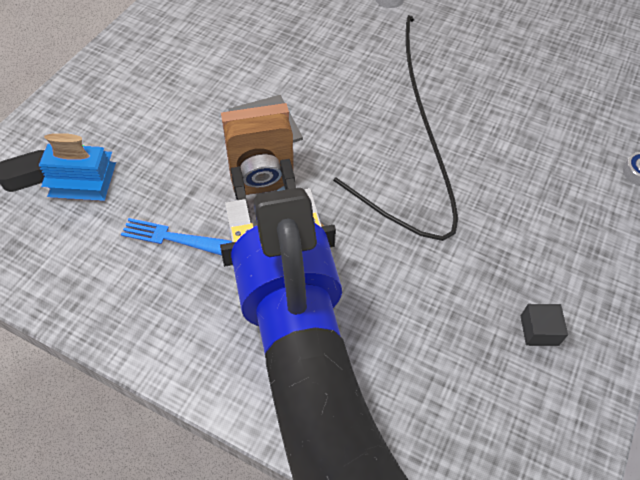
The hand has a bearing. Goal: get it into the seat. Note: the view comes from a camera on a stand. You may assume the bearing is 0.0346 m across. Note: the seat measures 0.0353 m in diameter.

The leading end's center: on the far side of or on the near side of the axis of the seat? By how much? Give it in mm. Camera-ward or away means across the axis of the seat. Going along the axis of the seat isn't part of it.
far side, 1 mm

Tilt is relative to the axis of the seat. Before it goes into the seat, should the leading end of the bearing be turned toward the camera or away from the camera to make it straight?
away

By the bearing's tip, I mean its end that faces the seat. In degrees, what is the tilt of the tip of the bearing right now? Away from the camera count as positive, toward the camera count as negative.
-9°

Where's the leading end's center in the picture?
[259, 165]

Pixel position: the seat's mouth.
[256, 162]

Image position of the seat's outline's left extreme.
[236, 166]

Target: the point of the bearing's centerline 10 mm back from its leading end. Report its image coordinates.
[262, 175]

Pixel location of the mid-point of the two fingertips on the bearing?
[260, 169]

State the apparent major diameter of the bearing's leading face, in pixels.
39 px

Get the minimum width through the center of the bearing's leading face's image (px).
20 px

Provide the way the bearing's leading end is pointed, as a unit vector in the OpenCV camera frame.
[-0.22, -0.89, 0.39]

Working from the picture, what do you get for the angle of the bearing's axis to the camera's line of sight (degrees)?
59 degrees

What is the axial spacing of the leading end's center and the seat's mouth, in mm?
4 mm

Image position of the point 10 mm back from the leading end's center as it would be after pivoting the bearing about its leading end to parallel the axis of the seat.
[261, 174]
